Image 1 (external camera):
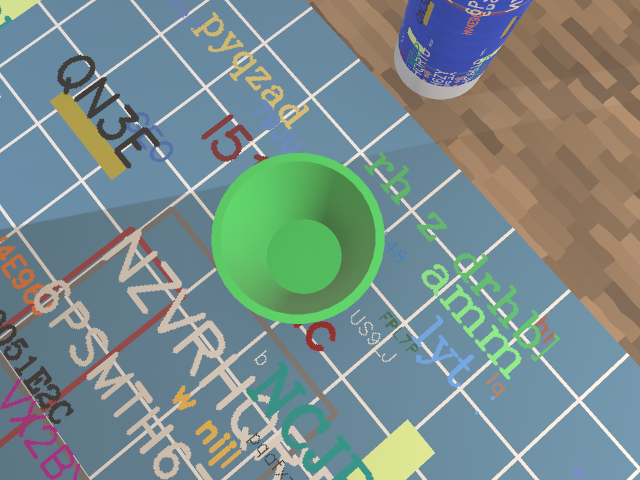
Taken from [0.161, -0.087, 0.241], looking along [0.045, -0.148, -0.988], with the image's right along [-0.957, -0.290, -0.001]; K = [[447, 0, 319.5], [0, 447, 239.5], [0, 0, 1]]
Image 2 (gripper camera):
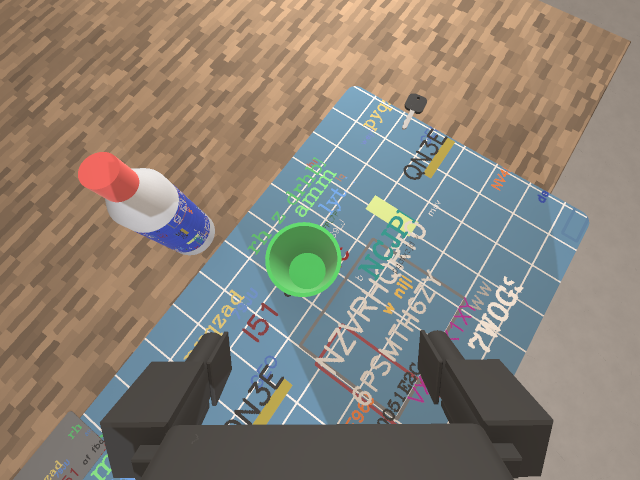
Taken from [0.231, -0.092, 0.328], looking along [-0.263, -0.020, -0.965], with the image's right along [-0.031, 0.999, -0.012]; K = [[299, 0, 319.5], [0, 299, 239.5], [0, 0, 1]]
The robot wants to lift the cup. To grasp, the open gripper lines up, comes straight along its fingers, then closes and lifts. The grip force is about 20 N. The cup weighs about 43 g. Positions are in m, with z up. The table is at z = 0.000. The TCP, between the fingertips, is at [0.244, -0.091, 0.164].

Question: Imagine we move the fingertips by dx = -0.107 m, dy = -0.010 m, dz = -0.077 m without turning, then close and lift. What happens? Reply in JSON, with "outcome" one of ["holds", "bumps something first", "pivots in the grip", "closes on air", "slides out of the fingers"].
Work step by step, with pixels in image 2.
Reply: Open fingertips: [259, 209] and [371, 208]
Their height above the table: 0.087 m
Way in: clear.
Between the pads: nothing. They close 0.022 m to the side of it.
Answer: {"outcome": "closes on air"}

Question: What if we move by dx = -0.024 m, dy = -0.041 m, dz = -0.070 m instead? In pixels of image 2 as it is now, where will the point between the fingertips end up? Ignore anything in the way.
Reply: [271, 306]

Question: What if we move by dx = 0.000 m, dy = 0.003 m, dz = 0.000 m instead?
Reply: [330, 349]

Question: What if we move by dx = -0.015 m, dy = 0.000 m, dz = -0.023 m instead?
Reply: [324, 320]

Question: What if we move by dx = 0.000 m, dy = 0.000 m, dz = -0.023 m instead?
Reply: [324, 346]
